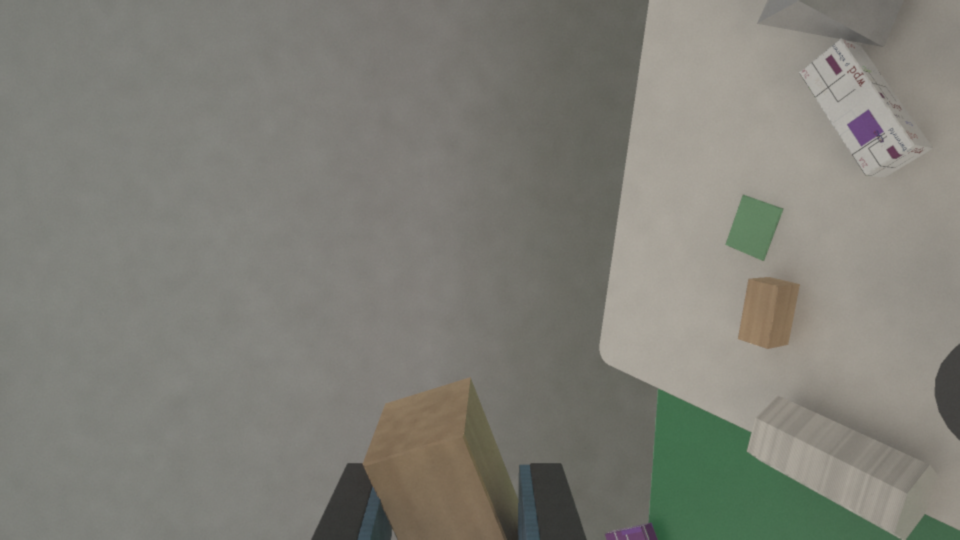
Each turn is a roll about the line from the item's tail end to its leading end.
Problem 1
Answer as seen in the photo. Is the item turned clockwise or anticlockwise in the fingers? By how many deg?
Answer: Anticlockwise, 19.6°
